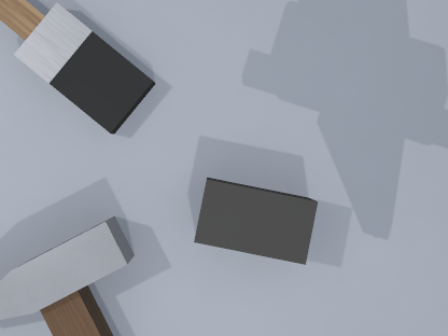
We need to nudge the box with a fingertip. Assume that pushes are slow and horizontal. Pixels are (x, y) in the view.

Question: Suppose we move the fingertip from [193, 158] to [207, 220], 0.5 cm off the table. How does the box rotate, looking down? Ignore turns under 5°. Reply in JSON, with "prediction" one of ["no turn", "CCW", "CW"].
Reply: {"prediction": "CCW"}
